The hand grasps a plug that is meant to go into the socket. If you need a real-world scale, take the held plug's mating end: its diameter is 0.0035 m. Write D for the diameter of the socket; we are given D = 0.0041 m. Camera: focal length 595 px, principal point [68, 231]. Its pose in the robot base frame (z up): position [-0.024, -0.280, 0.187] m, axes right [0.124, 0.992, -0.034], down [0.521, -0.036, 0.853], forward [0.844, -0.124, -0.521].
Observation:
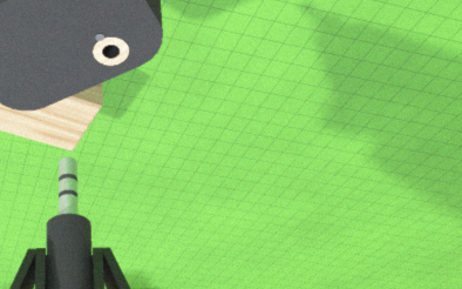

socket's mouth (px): [111, 51]
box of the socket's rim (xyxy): [101, 44, 120, 58]
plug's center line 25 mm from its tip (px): [69, 282]
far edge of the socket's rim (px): [110, 58]
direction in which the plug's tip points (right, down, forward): [-0.01, -0.86, 0.50]
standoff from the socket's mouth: 33.3 mm
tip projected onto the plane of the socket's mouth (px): [73, 38]
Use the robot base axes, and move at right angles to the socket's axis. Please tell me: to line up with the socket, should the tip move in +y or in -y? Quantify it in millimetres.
+y, 7.9 mm
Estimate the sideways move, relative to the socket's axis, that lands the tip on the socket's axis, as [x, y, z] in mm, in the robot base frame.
[4.4, 7.9, 0.0]
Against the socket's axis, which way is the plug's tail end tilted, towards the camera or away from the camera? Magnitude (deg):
away, 1°
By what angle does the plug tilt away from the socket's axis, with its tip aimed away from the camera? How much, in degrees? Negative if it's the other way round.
-1
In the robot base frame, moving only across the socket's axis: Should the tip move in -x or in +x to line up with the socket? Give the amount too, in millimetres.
+x, 4.4 mm
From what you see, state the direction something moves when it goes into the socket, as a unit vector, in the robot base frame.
[0.00, 0.00, -1.00]
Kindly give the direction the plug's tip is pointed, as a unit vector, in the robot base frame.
[-0.03, -0.04, -1.00]
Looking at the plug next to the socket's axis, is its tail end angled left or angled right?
right
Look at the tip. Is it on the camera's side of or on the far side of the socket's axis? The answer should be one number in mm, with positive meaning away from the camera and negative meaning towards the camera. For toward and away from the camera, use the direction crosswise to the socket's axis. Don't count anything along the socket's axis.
-3.5
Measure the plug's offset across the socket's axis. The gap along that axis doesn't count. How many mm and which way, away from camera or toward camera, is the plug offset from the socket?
3.5 mm toward the camera.
